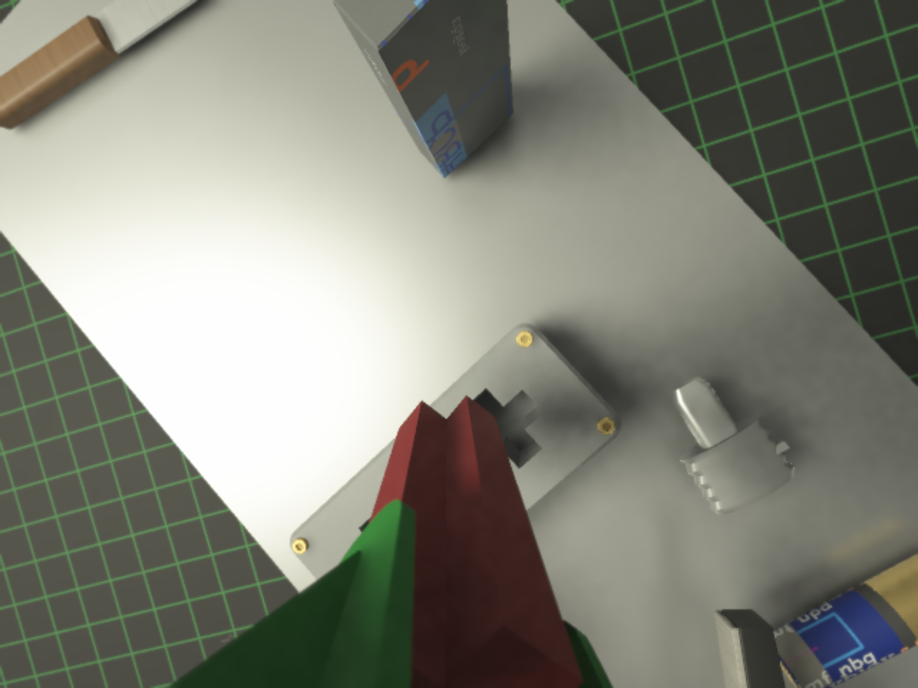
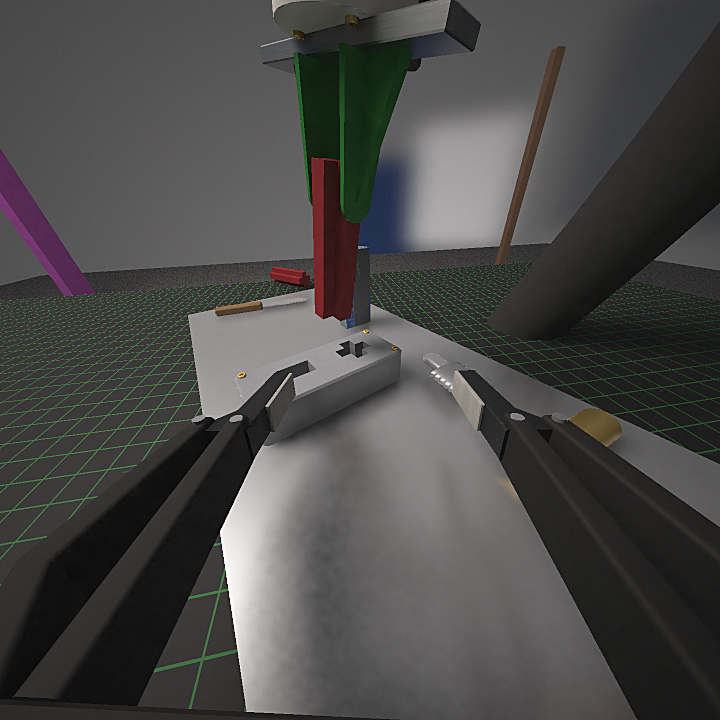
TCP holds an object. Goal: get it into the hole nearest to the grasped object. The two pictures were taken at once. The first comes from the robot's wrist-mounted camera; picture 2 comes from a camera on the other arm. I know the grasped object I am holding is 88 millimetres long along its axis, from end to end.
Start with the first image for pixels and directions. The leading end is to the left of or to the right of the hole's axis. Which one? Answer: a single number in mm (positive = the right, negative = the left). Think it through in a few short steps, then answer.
Leading end at (449,443), hole at (502,428)
Gap along the axis ≈ 31.7 mm
Pushed straight in, it lands at (463,422)
Its miss has a component of 38.8 px to the left
Scale that way ≈ 2.92 px/mm
Offset = 38.8 / 2.92 = 13.3 mm
So: -13.3
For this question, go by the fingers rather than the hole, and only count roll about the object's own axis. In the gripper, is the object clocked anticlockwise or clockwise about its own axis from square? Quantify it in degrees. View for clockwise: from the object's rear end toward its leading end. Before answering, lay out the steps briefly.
Across its leading end, its midline runs from (410,414) to (487,472)
Square in the fingers, that would run from (410,414) to (487,472)
So it's rolled about 0°
So: 0°
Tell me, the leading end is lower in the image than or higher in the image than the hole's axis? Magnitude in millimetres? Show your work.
Leading end at (449,443), hole at (502,428)
Gap along the axis ≈ 31.7 mm
Pushed straight in, it lands at (463,422)
Its miss has a component of 4.5 px toward the top of the picture
Scale that way ≈ 2.91 px/mm
Offset = 4.5 / 2.91 = 1.5 mm
So: 1.5 mm higher
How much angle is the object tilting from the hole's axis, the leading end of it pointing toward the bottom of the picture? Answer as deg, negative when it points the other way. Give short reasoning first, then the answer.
Leading end at (449,443)
50 mm back along its center line: (450,542)
If it were straight, that would be at (405,508)
The difference has a component of 34.0 px toward the bottom of the picture
At about 5.6 px/mm, that's 34.0 / 5.6 = 6.1 mm
Its rear end leans asin(6.1 / 50) = 7° that way, so its leading end points toward the top of the picture
So: -7
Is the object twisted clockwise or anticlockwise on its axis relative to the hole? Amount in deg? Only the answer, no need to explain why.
8° anticlockwise
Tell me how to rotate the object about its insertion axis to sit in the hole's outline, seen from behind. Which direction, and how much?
Clockwise, 8 degrees
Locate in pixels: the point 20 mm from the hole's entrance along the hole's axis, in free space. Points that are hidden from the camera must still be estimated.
(499,441)
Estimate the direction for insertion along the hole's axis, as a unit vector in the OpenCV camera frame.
[0.12, -0.04, 0.99]
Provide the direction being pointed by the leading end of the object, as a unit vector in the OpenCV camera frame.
[-0.04, -0.16, 0.99]
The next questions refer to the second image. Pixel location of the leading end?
(334,311)
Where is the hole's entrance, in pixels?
(353,348)
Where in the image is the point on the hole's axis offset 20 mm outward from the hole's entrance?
(351,326)
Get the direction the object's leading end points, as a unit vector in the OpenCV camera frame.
[-0.11, 0.75, 0.66]
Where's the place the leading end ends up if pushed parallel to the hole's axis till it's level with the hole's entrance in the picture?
(337,347)
